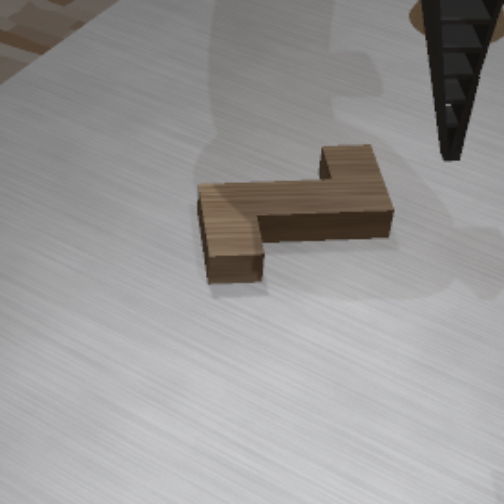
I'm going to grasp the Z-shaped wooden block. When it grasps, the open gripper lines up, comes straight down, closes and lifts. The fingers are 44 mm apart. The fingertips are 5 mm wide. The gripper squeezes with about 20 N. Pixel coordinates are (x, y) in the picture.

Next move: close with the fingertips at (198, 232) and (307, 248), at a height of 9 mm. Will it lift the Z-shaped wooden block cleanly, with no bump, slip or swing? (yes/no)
yes
